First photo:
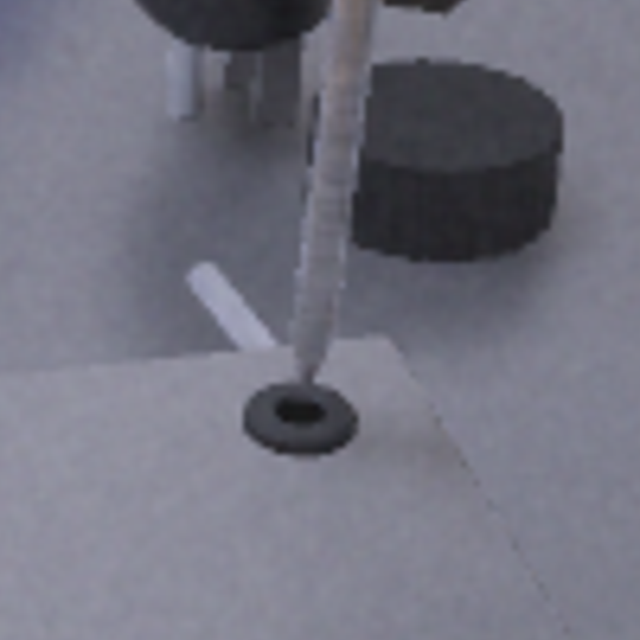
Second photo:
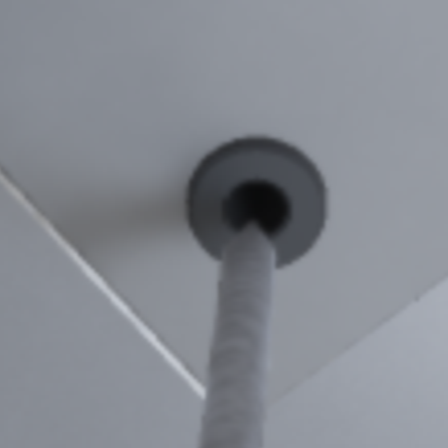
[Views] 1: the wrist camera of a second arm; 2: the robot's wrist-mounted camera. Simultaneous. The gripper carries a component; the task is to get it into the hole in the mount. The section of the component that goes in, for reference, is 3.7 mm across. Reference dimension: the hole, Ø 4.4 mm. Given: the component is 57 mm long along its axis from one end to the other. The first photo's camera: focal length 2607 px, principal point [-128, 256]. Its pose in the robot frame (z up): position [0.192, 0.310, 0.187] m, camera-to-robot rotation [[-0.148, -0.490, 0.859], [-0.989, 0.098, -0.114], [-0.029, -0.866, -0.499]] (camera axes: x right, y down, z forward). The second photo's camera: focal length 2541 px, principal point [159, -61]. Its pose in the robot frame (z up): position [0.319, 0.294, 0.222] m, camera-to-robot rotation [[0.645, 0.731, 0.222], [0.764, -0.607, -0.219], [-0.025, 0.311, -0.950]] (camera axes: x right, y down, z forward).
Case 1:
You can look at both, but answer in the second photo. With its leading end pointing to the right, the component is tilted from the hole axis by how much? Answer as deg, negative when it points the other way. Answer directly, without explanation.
+3
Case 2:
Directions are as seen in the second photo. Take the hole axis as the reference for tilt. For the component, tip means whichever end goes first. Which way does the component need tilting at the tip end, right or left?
Left
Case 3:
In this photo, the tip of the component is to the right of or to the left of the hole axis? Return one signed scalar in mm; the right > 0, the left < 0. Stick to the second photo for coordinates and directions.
0
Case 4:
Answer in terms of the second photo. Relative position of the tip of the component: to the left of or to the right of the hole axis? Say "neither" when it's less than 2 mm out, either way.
neither
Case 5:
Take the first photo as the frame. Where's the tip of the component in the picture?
[305, 389]
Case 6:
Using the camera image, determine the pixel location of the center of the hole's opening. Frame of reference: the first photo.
[300, 409]
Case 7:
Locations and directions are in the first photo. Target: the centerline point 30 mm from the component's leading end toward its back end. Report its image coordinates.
[345, 82]
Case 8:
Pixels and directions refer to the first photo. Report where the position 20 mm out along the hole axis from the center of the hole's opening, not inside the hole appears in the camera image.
[313, 210]
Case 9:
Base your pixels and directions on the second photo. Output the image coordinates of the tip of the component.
[252, 224]
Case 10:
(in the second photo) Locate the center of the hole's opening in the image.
[256, 210]
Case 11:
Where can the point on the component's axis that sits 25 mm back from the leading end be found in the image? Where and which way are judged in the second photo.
[234, 402]
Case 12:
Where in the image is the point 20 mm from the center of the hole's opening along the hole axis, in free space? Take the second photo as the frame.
[260, 342]
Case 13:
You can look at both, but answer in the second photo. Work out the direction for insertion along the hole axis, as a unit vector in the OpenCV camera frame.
[0.03, -0.31, 0.95]
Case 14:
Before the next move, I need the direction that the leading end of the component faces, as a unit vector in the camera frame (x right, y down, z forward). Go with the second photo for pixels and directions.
[0.08, -0.32, 0.94]
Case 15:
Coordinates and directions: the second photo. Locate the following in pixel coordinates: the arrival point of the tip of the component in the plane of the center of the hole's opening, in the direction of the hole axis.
[252, 211]
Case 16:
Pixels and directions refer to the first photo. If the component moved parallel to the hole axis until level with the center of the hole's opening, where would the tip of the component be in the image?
[304, 410]
